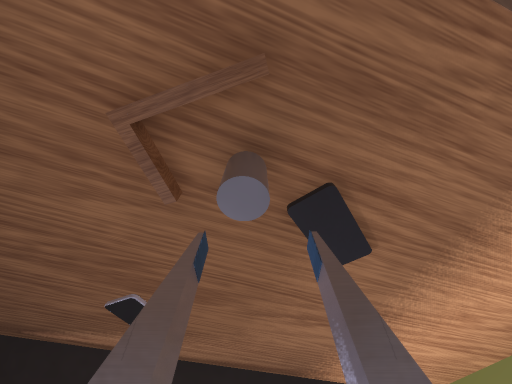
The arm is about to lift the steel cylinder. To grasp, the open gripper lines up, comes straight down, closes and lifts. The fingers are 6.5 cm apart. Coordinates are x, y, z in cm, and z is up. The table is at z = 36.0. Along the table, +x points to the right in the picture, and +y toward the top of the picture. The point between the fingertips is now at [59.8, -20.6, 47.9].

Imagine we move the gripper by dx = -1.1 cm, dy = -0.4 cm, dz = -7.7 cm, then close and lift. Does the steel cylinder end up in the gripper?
Yes

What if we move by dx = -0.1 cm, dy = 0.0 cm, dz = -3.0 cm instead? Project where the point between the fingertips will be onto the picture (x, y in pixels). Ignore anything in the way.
[255, 211]

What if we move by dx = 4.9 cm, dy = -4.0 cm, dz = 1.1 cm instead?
[328, 293]
